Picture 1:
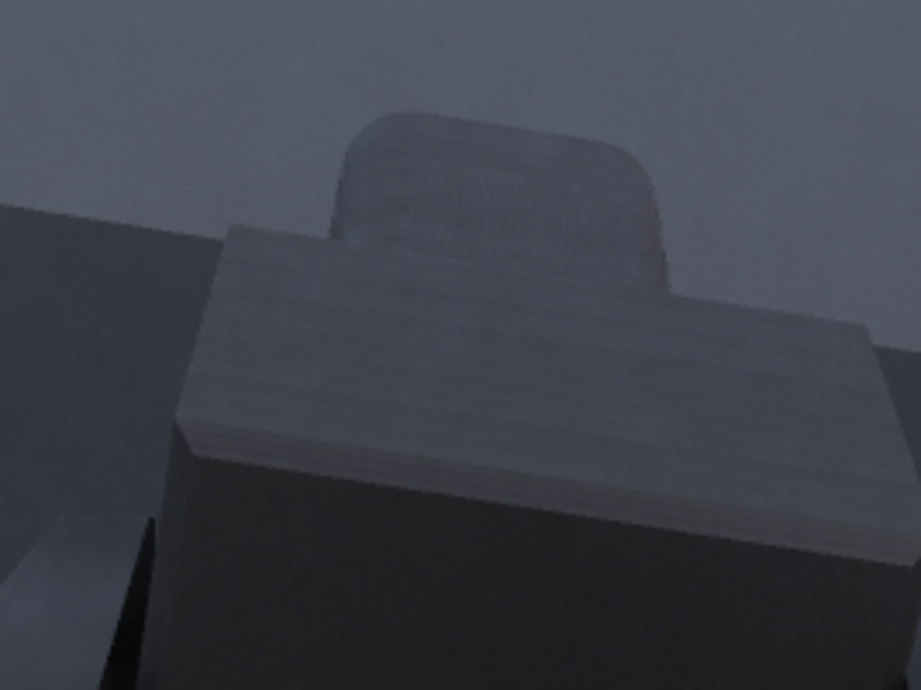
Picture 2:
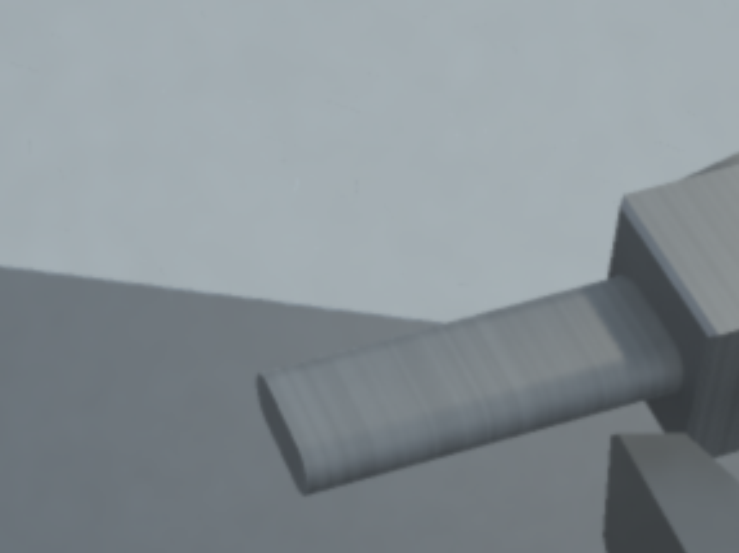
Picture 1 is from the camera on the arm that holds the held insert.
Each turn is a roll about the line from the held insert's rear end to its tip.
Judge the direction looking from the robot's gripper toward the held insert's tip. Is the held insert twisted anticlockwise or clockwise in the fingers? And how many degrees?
10° clockwise
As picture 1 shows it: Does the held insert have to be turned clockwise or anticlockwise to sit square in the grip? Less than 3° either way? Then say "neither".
Anticlockwise
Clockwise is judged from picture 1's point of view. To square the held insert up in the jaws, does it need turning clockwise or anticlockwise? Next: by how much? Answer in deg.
10° anticlockwise
